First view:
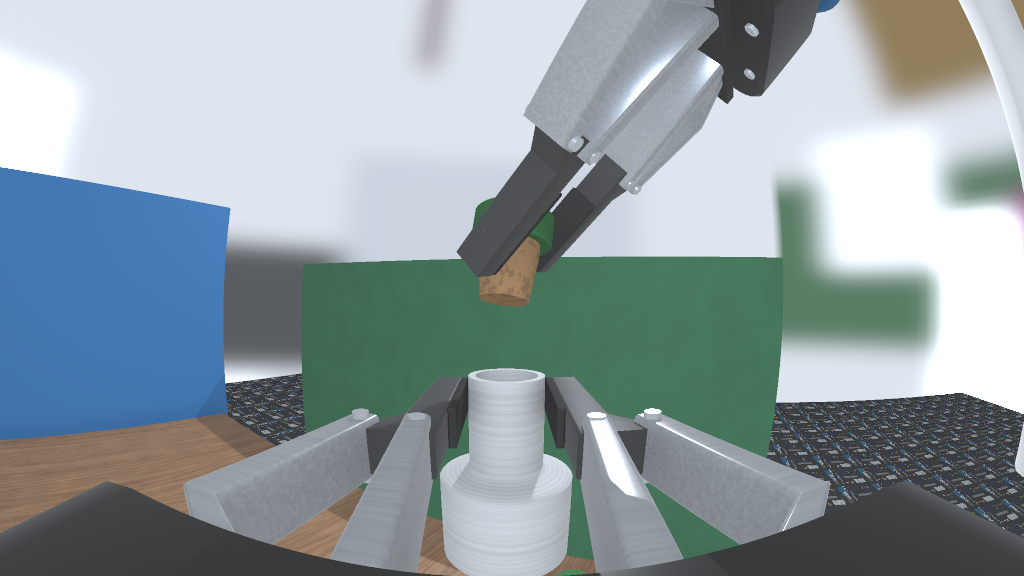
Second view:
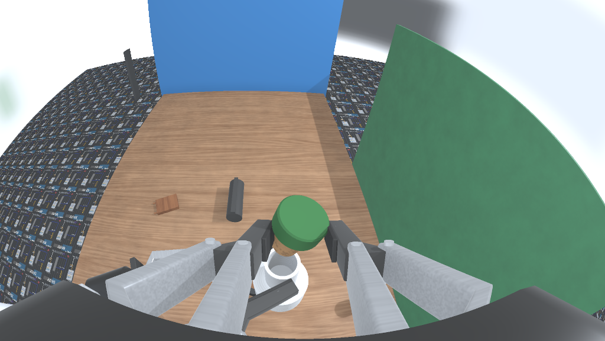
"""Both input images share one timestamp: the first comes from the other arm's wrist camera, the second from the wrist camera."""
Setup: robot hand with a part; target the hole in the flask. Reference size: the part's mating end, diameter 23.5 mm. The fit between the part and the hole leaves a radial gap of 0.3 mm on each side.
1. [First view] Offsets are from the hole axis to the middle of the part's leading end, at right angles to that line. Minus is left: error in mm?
-1.3 mm
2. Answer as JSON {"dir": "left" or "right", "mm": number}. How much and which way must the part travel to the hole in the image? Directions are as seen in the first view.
{"dir": "right", "mm": 1.3}
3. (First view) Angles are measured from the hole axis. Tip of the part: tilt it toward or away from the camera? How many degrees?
Away, 13°
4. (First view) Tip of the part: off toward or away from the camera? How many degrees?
Toward, 13°
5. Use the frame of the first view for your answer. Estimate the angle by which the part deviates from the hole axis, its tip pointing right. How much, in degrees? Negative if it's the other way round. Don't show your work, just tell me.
-7
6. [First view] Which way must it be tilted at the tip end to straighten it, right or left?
right
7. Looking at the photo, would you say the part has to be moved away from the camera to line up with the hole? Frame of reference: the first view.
No
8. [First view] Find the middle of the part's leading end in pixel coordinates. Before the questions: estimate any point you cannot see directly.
[503, 300]
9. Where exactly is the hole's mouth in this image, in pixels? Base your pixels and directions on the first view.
[506, 375]
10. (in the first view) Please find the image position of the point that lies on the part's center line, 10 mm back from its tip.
[506, 275]
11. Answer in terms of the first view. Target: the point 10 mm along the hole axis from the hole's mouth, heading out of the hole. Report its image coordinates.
[506, 349]
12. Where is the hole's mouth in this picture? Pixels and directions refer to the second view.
[282, 262]
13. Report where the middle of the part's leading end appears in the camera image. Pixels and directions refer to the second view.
[285, 244]
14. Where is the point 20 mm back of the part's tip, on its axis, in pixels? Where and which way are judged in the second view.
[295, 230]
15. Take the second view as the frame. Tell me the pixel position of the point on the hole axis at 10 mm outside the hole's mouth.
[282, 257]
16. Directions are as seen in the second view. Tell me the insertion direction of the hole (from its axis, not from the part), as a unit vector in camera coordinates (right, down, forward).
[-0.10, 0.72, 0.69]
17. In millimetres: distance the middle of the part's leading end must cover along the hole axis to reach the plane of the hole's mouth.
28.9 mm
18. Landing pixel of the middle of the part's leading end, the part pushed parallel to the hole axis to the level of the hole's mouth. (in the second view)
[283, 260]
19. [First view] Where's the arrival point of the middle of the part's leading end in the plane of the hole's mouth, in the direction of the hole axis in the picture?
[503, 374]
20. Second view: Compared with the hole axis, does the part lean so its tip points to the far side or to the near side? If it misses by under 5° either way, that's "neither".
neither
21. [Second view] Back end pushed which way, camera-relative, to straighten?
Toward the camera.
